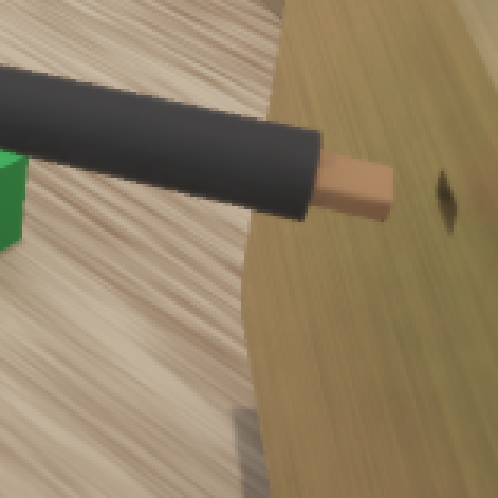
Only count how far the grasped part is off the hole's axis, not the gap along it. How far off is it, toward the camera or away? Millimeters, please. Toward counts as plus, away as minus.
-2 mm

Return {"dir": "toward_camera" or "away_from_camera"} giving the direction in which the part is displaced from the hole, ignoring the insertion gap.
{"dir": "away_from_camera"}

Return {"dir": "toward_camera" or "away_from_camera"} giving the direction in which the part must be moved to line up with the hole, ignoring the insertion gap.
{"dir": "toward_camera"}

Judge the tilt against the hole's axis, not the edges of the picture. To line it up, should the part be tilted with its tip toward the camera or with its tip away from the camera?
Tilt it 5° with its tip away from the camera.

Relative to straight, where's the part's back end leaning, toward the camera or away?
It's leaning away from the camera.

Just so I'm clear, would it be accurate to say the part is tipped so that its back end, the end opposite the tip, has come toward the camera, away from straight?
No

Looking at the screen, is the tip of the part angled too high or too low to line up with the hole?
Too low
